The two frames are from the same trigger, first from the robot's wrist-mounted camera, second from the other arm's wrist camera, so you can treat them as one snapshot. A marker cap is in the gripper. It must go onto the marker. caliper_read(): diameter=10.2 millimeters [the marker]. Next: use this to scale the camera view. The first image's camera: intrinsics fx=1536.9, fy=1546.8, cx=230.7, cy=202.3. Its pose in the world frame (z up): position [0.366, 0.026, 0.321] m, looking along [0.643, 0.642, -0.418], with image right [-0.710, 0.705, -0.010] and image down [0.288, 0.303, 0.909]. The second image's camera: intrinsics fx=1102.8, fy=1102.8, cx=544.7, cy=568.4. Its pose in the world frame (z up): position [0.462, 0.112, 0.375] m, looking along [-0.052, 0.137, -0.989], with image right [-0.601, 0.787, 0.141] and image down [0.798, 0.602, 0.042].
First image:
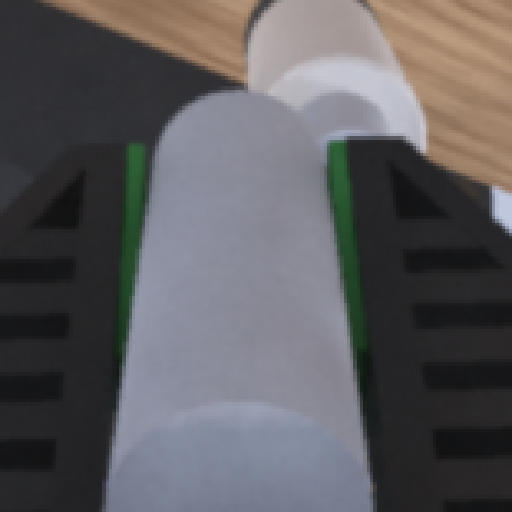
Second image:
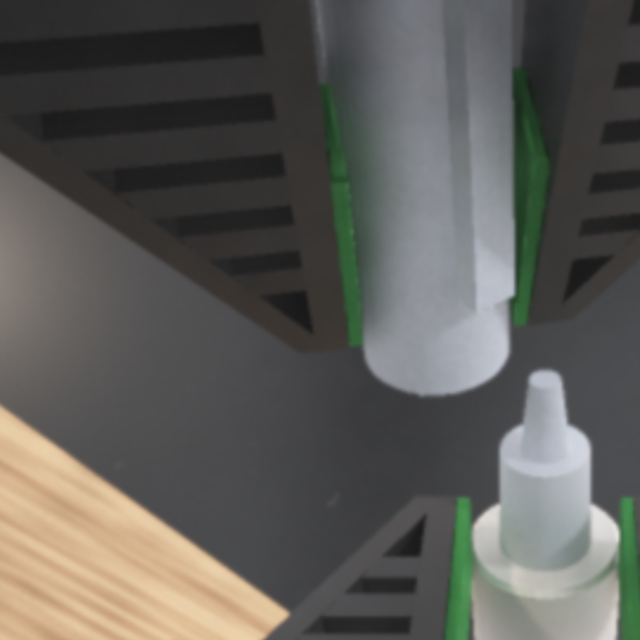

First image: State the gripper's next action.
Tilt the marker cap's back end 5° to the near side, pivoting on its leading end. Move the marker cap 9.1 mm right and 5.4 mm to the far side. Then guide it straight on.
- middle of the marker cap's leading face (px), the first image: [238, 170]
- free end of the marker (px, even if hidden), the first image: [357, 208]
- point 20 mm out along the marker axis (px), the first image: [379, 291]
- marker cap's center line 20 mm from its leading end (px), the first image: [238, 275]
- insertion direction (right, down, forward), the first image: [0.00, -0.29, 0.96]
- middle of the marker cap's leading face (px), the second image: [437, 349]
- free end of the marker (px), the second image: [545, 379]
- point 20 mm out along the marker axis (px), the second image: [545, 181]
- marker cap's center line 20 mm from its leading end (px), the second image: [422, 157]
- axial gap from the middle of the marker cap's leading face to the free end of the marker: 2.2 mm
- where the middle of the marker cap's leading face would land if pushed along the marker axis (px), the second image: [438, 369]
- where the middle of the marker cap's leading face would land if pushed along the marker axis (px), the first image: [238, 163]

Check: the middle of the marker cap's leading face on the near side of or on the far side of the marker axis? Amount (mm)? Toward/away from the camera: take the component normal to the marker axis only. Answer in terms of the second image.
2.4 mm to the far side

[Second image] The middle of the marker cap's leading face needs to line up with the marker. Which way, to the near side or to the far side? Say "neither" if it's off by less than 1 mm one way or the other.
near side
